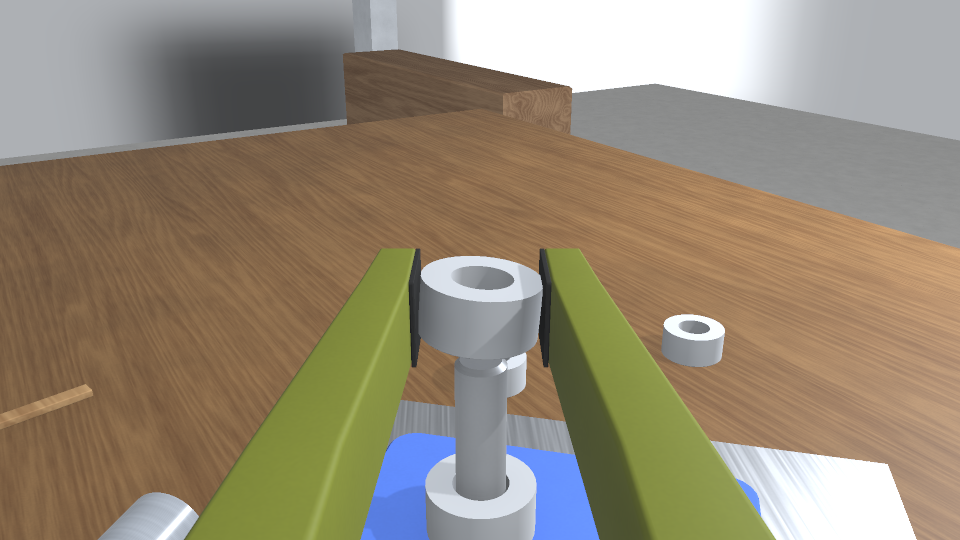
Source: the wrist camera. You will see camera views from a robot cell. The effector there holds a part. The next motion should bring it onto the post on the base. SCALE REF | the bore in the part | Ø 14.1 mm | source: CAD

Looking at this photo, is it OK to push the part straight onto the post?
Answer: No. Tilt the part's top 5° to the left, pivoting on its lower end. Shift the part 0.7 mm to the right. Then push it straight on.
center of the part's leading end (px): (477, 332)
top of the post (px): (480, 359)
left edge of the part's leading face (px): (417, 328)
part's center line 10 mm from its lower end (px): (481, 291)
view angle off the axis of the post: 62°
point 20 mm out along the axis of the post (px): (480, 279)
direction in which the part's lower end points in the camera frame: [-0.08, 0.93, 0.36]
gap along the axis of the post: 6.6 mm
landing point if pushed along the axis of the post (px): (477, 358)
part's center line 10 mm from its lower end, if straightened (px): (477, 292)
